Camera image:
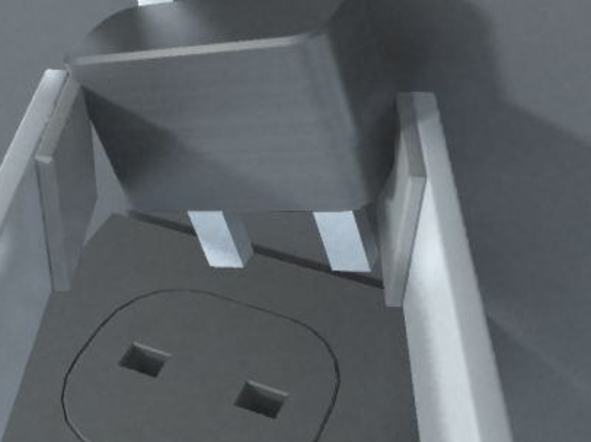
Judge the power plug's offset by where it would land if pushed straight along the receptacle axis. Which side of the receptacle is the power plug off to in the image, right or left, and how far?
Right, 16.4 mm
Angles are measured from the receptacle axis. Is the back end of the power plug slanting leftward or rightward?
It slants leftward.
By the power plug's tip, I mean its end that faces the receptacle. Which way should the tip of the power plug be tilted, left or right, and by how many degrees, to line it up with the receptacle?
Left, 13 degrees
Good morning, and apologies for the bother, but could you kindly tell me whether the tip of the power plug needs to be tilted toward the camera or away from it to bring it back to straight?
Away
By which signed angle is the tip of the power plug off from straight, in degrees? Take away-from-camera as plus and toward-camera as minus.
-10°
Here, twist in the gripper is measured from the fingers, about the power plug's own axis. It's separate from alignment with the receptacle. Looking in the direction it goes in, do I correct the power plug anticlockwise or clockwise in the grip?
anticlockwise
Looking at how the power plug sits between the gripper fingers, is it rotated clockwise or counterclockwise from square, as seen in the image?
Clockwise
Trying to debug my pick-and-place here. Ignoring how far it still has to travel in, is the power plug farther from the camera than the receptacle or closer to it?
Farther
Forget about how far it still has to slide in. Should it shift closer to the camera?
Yes
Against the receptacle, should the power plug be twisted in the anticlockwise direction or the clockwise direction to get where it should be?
clockwise
